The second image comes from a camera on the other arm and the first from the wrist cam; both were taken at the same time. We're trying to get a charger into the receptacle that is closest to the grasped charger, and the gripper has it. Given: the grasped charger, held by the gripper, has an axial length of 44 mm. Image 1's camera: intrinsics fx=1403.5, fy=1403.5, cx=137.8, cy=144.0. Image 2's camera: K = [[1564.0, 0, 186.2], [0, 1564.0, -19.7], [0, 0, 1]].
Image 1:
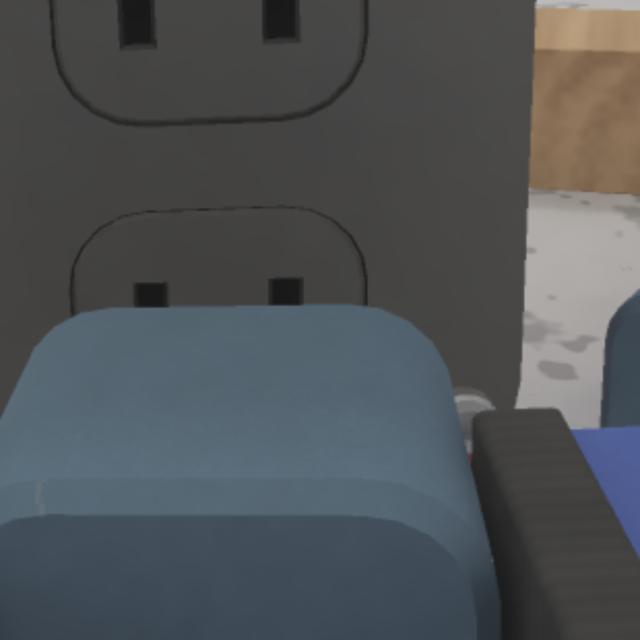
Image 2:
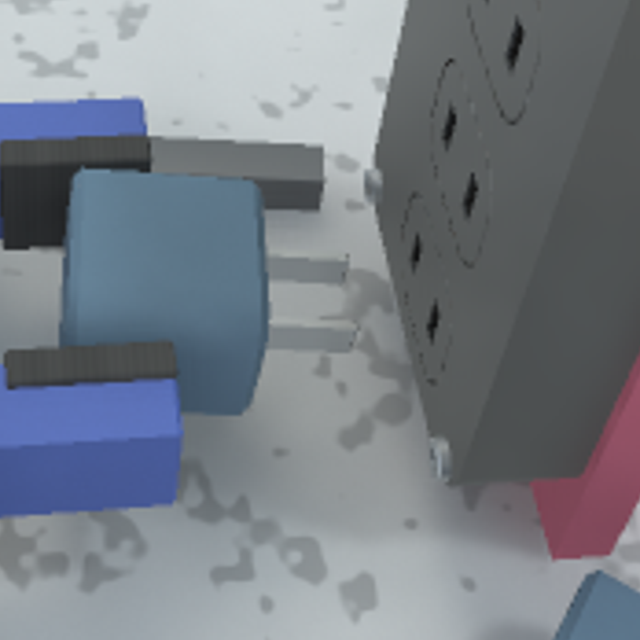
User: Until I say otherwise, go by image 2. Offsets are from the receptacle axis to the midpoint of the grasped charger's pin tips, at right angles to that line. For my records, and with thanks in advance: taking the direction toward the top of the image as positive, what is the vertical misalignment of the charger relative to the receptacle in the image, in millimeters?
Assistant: -2 mm

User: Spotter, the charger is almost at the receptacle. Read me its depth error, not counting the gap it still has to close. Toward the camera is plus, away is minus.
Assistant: +1 mm

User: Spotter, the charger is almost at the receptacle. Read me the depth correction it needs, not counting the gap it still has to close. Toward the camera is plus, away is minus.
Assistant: -1 mm

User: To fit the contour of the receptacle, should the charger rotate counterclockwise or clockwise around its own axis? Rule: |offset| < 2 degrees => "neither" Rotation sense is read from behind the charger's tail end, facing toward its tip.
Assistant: neither

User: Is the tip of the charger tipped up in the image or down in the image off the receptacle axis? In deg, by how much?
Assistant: Down, 7 degrees

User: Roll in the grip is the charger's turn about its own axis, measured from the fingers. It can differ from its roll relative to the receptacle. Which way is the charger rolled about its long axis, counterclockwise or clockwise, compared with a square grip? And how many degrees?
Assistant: 0 degrees
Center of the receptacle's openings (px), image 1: (219, 319)
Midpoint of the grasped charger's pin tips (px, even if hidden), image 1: (245, 381)
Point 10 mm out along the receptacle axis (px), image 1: (223, 368)
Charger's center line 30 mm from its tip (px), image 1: (226, 569)
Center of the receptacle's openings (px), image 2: (424, 287)
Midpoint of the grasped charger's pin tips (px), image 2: (350, 302)
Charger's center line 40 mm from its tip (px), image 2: (92, 286)
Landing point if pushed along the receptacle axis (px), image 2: (426, 298)
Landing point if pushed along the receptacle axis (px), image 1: (239, 321)
